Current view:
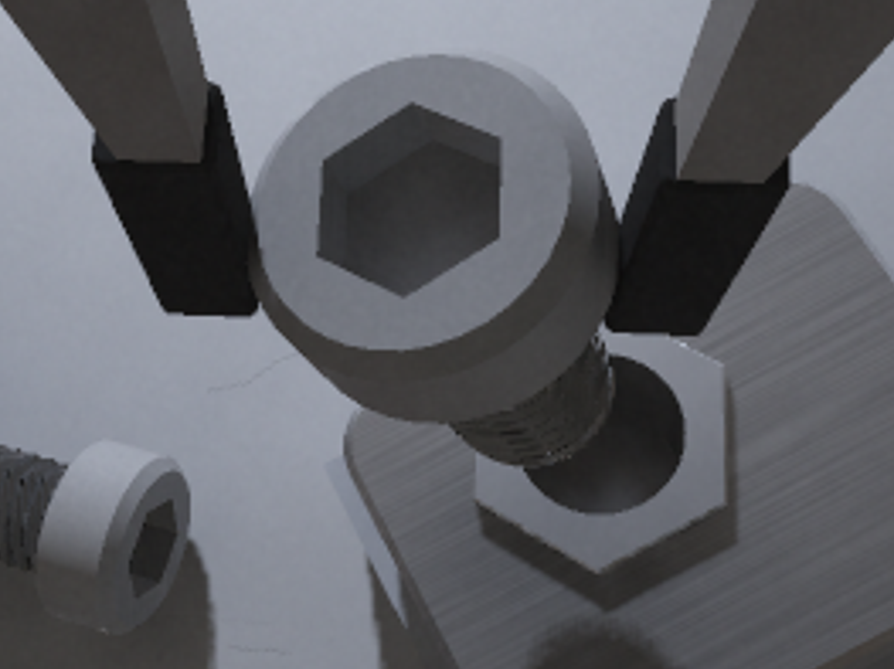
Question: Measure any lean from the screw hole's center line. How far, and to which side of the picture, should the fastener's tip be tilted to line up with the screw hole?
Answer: 7° to the left

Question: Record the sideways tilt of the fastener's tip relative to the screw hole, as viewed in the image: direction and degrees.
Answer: Right, 7°

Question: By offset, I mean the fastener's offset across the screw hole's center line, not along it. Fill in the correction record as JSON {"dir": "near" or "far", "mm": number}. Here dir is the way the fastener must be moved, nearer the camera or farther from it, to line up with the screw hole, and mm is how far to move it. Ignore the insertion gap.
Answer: {"dir": "near", "mm": 2.2}

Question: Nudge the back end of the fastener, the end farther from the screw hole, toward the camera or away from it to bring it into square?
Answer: Toward the camera

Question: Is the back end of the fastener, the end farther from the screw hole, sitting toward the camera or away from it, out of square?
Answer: Away from it

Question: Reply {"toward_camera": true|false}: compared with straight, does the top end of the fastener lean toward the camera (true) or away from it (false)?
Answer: {"toward_camera": false}

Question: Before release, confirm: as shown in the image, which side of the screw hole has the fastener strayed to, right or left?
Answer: Left
